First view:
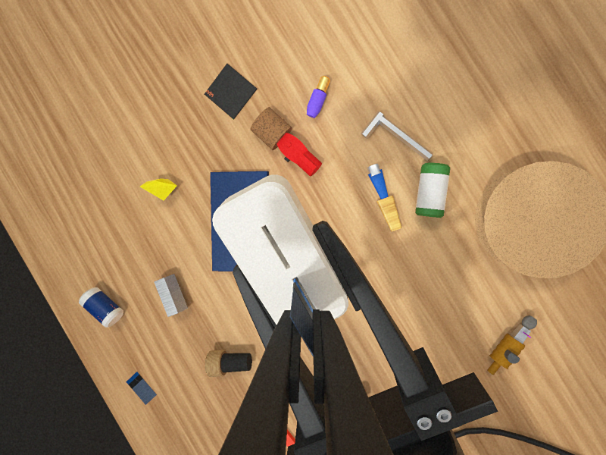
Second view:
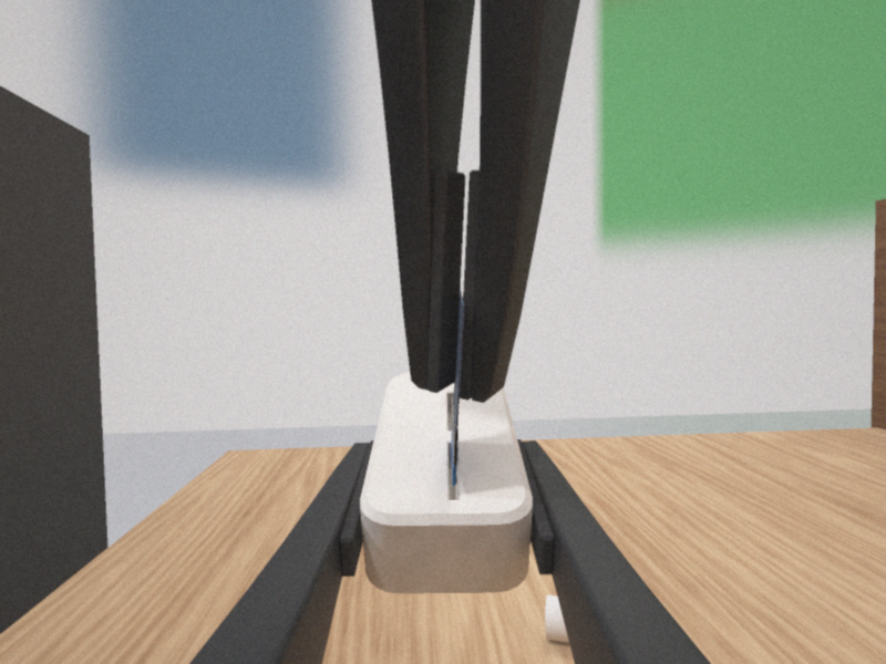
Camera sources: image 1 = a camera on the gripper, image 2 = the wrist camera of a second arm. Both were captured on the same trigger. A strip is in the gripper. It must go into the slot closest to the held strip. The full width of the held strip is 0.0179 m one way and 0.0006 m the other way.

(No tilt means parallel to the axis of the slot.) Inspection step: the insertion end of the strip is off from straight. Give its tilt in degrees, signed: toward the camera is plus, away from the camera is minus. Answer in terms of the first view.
-7°
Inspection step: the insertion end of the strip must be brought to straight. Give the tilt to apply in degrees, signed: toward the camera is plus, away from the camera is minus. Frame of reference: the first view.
7°
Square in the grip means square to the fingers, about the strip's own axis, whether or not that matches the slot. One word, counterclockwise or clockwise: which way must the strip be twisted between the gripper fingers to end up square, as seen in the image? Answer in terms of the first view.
clockwise
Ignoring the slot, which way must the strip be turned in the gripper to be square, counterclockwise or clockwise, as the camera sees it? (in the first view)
It must be turned clockwise in the gripper.
